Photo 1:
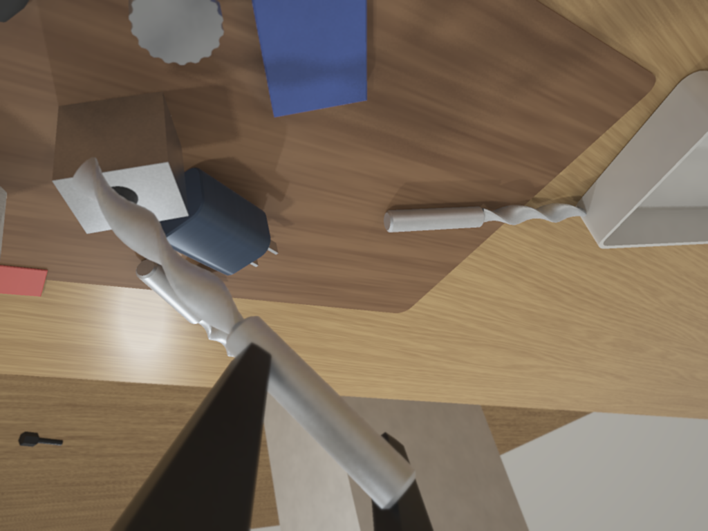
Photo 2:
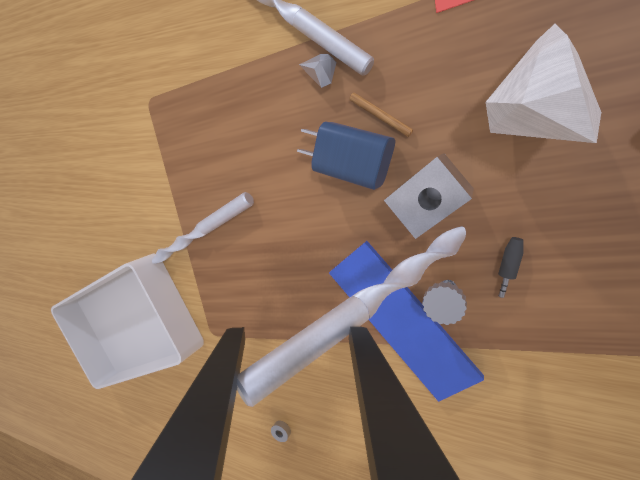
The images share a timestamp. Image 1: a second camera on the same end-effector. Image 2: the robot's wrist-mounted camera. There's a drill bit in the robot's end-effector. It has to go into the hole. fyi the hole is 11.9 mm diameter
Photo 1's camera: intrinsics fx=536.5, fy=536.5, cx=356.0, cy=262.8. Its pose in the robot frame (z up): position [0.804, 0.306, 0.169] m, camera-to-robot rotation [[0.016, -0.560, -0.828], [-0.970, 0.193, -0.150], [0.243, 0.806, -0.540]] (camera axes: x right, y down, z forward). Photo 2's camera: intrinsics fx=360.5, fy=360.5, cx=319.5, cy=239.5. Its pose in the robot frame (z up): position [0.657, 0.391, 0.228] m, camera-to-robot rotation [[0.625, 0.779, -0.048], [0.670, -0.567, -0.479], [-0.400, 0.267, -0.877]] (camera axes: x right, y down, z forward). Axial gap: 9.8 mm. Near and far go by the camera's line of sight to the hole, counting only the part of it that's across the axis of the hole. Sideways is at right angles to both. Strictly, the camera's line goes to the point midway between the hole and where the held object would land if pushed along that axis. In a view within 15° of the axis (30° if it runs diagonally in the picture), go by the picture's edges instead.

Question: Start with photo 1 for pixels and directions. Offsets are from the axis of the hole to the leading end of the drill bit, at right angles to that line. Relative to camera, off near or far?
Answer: Near
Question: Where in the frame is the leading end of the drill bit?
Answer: [83, 172]
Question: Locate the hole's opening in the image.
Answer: [119, 198]
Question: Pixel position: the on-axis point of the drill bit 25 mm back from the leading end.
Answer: [137, 226]
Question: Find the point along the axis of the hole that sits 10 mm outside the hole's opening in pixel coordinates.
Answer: [119, 221]
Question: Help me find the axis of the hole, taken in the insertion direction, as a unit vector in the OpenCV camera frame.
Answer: [-0.24, -0.81, 0.54]
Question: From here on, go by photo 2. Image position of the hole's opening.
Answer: [429, 199]
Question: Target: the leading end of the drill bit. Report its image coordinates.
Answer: [460, 235]
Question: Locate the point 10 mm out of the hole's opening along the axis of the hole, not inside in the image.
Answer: [427, 202]
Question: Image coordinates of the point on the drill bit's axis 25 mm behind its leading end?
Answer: [428, 258]
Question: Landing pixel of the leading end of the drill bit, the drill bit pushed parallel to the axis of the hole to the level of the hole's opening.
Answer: [461, 230]
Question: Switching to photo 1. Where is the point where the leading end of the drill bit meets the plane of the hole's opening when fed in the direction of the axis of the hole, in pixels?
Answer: [84, 149]
